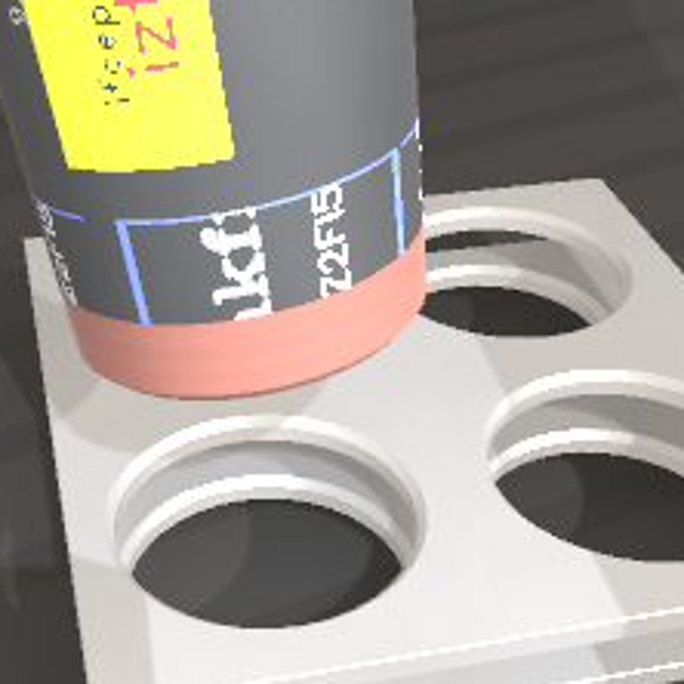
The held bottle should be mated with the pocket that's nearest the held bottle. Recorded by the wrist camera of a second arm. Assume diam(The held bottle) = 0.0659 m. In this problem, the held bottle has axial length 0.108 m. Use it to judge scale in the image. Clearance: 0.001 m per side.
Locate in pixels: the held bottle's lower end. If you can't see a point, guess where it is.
[251, 314]
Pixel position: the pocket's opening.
[265, 511]
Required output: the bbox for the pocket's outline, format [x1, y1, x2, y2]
[112, 420, 417, 621]
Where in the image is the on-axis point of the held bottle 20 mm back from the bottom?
[231, 203]
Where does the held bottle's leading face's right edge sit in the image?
[415, 289]
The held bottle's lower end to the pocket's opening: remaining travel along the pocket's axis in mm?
46.5 mm
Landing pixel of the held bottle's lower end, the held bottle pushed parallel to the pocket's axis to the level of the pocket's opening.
[257, 508]
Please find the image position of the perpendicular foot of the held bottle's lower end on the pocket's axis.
[260, 317]
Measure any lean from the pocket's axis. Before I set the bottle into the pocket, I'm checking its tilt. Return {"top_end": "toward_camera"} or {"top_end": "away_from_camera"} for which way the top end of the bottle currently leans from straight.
{"top_end": "away_from_camera"}
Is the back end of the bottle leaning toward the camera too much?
No
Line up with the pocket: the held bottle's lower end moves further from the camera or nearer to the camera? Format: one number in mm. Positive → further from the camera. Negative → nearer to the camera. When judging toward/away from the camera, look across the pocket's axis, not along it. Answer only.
-1.2
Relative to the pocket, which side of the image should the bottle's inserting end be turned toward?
Left
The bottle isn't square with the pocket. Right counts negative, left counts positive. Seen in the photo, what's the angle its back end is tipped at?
8°
